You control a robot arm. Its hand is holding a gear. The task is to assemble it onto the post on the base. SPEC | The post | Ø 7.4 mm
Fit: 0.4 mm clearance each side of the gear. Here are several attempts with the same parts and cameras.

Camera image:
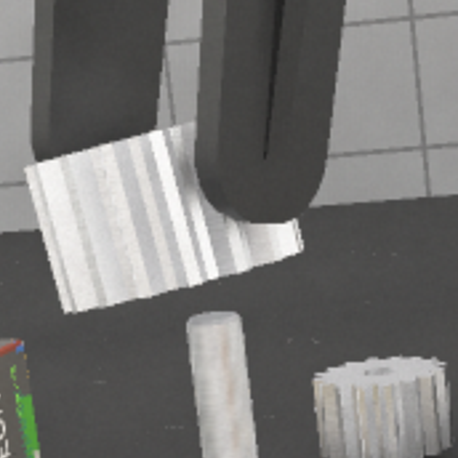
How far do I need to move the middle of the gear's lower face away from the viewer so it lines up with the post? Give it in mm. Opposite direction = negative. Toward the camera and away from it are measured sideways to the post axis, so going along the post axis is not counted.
-1.4
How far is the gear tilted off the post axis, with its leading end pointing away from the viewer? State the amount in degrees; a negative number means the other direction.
-6.1
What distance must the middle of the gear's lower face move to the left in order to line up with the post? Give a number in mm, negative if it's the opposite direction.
-3.2
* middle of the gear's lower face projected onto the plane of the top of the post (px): (189, 317)
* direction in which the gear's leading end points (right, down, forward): [0.25, 0.96, 0.15]
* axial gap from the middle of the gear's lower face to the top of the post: 5.0 mm

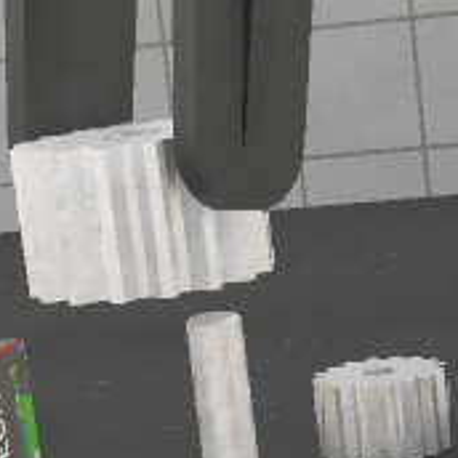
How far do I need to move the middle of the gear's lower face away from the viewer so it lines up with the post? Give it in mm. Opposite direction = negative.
-4.1
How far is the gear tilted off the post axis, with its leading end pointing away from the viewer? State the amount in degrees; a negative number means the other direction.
0.0
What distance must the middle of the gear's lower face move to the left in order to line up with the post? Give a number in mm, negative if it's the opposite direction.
-7.3
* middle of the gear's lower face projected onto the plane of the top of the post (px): (158, 317)
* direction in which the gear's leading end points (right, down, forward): [0.11, 0.96, 0.25]
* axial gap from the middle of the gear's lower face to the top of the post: 5.2 mm

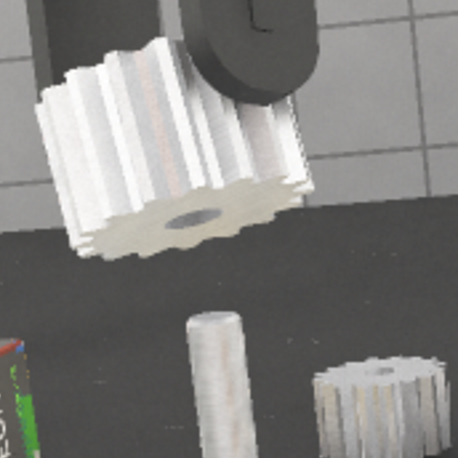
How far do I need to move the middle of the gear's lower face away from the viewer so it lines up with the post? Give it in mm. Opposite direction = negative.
-1.2
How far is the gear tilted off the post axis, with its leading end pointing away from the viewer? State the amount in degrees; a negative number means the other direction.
-20.7
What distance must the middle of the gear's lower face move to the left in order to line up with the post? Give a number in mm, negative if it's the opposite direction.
-1.0
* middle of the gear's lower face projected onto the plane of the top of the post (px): (205, 315)
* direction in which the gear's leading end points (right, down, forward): [0.26, 0.96, -0.10]
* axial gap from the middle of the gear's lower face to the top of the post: 13.0 mm

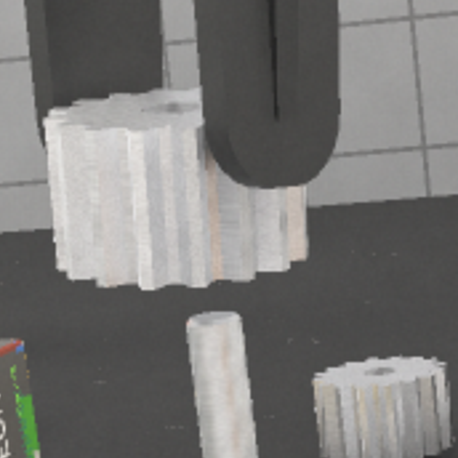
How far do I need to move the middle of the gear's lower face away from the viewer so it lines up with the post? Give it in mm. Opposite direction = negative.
2.2
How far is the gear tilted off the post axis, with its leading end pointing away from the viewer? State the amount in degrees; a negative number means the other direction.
4.9
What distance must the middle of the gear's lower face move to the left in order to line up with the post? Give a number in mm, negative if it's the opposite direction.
-2.8
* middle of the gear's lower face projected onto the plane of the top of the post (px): (191, 321)
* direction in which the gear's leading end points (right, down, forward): [0.05, 0.94, 0.33]
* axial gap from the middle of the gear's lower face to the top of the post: 8.6 mm

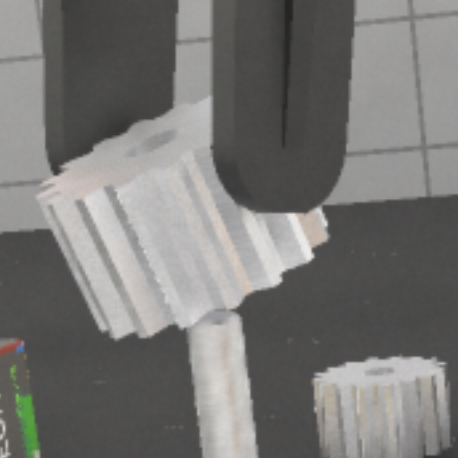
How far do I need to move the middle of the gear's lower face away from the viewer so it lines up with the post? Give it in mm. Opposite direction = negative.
1.2
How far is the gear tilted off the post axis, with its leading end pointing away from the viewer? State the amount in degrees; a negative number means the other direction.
7.4
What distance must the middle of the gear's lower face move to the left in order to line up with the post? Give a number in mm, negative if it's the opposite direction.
0.8
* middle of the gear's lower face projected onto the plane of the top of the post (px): (218, 316)
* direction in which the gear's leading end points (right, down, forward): [0.39, 0.85, 0.37]
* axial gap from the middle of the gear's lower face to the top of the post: 5.4 mm

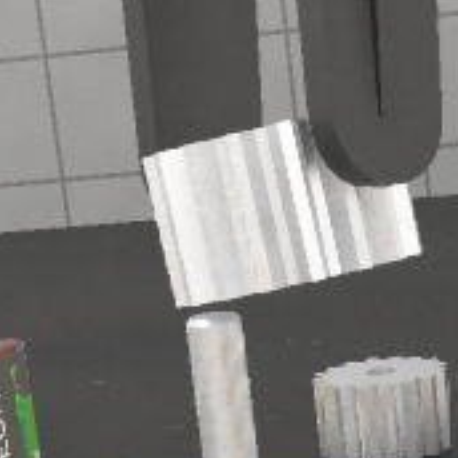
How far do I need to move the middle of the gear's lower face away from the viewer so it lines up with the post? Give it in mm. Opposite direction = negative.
4.8
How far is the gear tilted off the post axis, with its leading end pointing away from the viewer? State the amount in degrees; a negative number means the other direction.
-7.5
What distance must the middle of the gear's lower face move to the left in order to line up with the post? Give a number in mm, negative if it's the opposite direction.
12.0
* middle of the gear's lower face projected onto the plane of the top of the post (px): (303, 311)
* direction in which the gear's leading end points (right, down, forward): [0.22, 0.97, 0.13]
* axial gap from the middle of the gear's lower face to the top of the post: 4.4 mm
